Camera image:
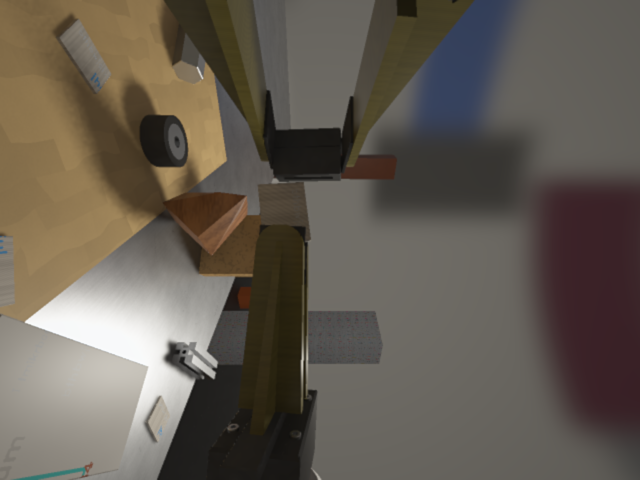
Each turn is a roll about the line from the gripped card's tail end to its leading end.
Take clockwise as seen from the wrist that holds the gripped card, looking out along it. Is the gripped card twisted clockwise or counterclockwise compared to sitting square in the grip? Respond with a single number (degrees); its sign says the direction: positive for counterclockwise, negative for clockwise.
-16
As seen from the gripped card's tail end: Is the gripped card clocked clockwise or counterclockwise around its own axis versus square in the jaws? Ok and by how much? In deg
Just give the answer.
Clockwise, 16 degrees
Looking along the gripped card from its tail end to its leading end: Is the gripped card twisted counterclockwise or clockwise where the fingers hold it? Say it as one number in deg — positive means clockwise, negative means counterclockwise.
16
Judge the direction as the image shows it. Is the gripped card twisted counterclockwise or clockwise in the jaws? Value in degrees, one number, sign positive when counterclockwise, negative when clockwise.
-16
